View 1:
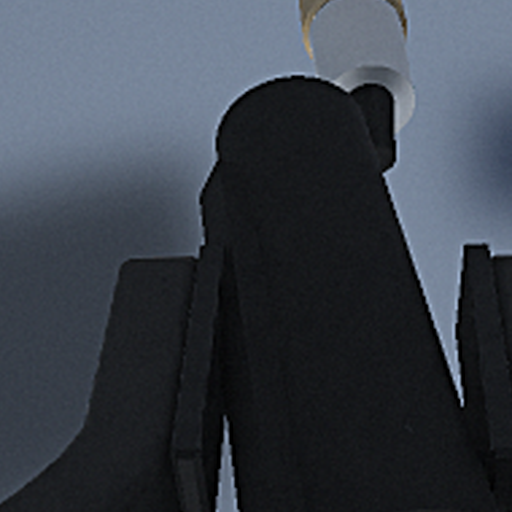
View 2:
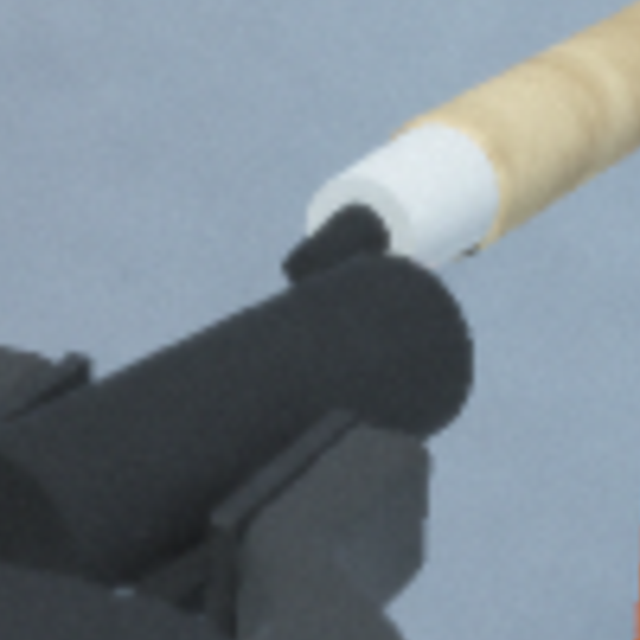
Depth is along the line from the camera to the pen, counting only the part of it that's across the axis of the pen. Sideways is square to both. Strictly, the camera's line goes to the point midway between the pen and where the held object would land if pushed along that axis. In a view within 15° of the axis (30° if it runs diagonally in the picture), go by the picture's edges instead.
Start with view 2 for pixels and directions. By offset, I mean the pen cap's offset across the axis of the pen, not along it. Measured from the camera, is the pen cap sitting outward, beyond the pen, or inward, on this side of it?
Inward
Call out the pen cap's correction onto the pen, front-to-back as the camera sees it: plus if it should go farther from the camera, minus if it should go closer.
+4.5 mm
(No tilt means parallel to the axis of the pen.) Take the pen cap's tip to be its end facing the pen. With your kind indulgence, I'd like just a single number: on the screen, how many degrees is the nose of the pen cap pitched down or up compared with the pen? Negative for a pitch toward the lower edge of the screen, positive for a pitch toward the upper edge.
-3°
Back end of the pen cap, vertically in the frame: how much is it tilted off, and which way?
3°, up
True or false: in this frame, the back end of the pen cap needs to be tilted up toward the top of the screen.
False
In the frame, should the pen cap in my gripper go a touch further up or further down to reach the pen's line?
up
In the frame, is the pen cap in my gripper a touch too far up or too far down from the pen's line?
down
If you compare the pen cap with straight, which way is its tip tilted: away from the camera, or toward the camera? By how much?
Toward the camera, 4 degrees
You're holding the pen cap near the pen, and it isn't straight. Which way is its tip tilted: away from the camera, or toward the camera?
toward
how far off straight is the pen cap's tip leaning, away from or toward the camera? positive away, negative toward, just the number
-4°
